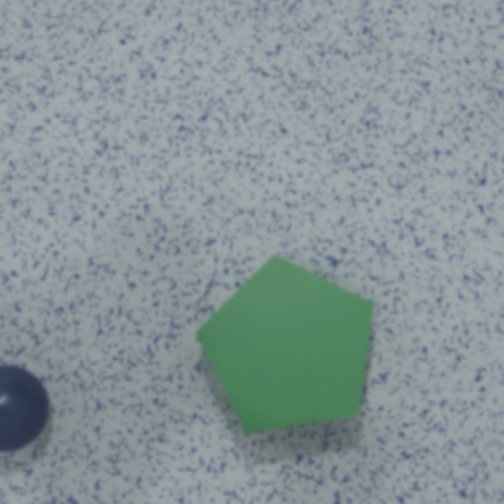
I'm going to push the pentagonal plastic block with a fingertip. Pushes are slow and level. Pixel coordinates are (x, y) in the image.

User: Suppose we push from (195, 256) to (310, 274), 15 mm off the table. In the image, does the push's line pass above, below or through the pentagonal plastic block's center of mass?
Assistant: Above it

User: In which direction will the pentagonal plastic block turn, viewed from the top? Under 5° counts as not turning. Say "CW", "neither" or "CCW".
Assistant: CW
